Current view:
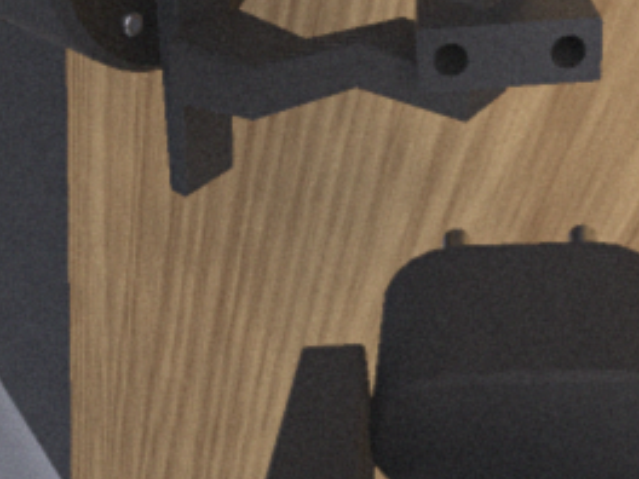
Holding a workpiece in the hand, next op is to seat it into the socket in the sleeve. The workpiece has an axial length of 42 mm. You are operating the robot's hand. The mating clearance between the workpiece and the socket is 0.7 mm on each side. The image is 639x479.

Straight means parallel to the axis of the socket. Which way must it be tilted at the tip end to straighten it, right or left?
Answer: left

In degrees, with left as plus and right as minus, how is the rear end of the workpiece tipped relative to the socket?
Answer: +4°

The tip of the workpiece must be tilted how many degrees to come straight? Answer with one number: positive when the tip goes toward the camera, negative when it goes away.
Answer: -3°

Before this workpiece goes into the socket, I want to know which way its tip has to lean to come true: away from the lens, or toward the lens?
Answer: Away from the lens

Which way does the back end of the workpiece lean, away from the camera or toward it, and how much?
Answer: Away from the camera, 3 degrees.

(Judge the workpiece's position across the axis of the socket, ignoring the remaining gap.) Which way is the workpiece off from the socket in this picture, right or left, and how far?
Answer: Left, 5 mm

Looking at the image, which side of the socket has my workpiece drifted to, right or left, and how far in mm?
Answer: Left, 5 mm

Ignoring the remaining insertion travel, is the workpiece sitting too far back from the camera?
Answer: Yes.

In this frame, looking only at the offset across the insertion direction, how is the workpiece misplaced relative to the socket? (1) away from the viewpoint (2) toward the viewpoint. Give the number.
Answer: 1

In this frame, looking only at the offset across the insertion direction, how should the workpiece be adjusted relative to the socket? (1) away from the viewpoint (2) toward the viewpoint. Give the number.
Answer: 2
